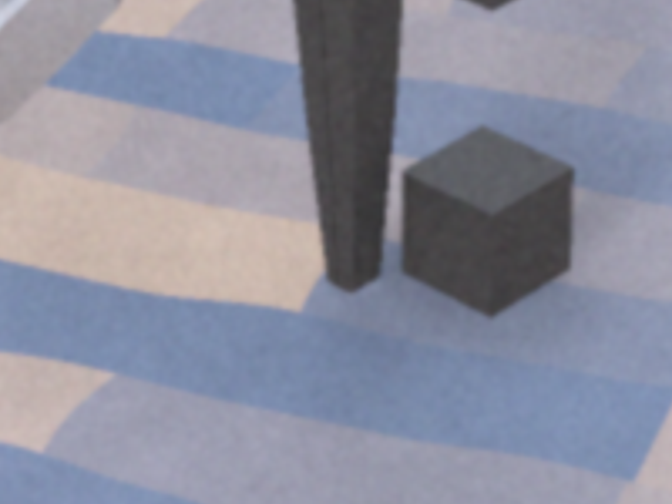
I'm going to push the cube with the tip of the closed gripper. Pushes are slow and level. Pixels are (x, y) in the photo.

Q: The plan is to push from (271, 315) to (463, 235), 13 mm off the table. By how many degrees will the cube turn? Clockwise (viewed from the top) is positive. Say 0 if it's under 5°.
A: 0
